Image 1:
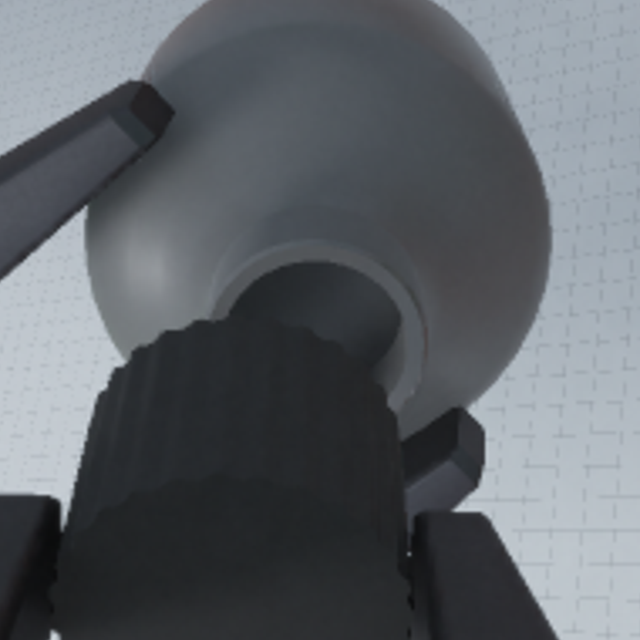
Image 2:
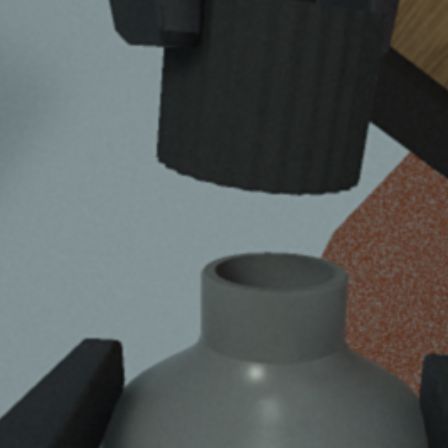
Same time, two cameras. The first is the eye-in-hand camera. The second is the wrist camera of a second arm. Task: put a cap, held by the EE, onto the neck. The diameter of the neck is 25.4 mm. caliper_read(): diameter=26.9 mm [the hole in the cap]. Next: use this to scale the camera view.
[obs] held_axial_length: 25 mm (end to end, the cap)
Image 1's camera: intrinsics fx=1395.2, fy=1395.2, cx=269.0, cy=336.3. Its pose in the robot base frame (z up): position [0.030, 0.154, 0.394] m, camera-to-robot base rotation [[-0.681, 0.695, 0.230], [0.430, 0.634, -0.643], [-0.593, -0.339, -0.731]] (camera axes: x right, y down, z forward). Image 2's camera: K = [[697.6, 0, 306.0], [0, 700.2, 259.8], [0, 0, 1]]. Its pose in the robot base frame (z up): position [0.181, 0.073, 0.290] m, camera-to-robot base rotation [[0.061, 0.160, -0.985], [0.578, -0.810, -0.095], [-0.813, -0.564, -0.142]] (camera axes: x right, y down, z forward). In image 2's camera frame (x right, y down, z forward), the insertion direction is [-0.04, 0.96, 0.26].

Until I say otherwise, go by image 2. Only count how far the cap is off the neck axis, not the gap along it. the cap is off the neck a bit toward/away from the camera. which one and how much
toward, 6.7 mm

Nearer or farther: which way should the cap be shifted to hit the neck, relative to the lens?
Farther

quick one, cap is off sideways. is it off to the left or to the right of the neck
to the left

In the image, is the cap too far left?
Yes

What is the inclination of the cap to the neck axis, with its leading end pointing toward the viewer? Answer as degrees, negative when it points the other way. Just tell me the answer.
-5

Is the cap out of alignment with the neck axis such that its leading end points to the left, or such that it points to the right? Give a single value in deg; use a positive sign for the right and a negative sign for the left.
-5

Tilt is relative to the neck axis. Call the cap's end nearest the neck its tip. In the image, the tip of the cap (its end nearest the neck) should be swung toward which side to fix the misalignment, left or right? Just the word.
right
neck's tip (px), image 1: (314, 347)
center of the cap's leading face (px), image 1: (244, 448)
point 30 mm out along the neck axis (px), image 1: (311, 484)
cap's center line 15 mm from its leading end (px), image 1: (236, 546)
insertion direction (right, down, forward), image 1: [0.04, -0.42, 0.91]
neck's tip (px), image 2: (275, 270)
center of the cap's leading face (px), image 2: (259, 166)
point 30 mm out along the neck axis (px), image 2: (281, 90)
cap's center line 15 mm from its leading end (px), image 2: (271, 67)
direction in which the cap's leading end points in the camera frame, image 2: [-0.14, 0.93, 0.34]
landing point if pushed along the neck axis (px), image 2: (256, 281)
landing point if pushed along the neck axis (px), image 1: (253, 368)
